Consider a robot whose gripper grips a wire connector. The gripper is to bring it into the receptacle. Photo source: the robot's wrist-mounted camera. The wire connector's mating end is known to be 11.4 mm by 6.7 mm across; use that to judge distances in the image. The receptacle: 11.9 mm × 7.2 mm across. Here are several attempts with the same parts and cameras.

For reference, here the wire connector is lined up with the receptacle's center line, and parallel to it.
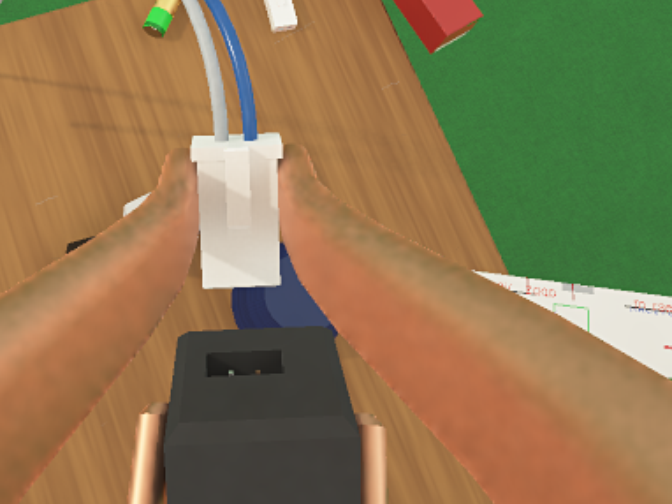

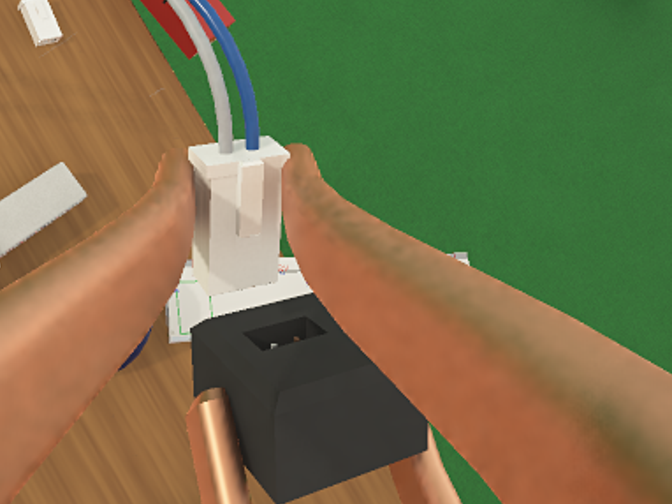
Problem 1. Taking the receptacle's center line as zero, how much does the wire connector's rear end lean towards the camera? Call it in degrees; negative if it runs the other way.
+9
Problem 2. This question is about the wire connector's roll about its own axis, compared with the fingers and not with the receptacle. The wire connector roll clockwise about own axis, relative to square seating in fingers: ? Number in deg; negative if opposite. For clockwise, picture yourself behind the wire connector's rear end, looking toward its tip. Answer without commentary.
-23

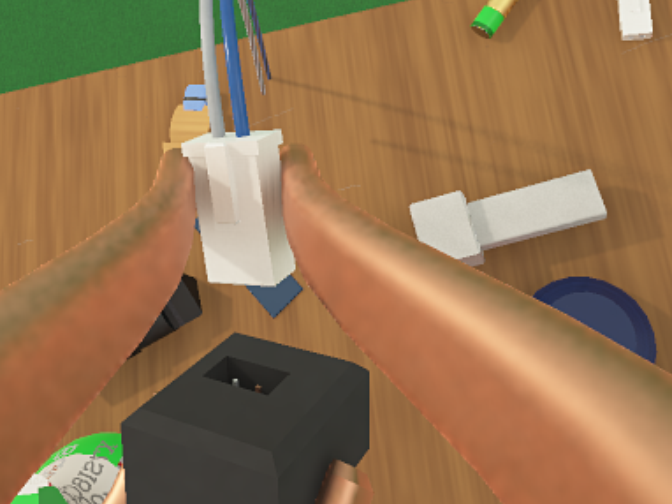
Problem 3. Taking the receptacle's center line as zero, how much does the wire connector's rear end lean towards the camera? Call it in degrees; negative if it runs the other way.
-4
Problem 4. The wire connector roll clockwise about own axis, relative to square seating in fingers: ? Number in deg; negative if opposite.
+31

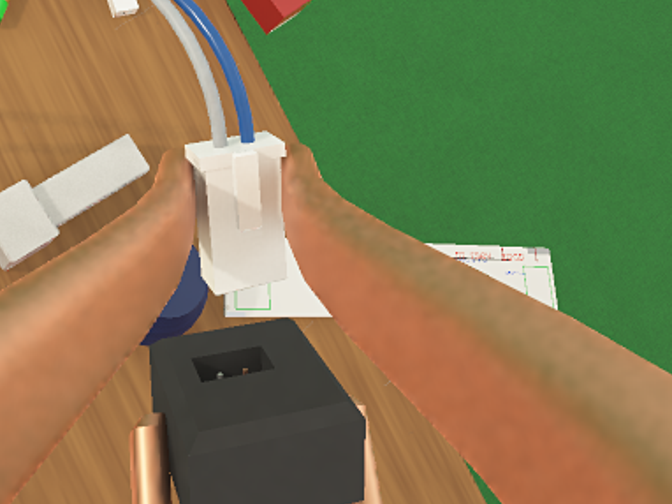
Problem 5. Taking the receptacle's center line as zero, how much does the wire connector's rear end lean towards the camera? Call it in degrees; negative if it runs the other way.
+1
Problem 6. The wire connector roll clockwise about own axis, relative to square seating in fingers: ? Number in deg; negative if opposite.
-19

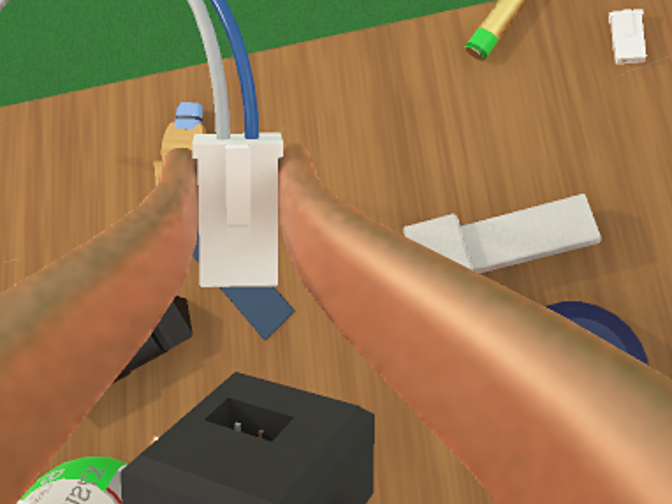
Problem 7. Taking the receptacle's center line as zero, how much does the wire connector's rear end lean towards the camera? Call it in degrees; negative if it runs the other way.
-1
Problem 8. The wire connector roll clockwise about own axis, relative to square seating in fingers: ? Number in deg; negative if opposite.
0

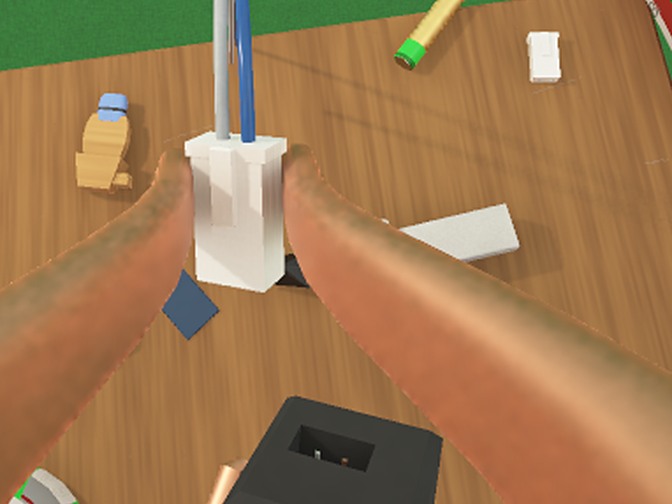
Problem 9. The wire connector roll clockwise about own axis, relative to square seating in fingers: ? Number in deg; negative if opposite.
+29
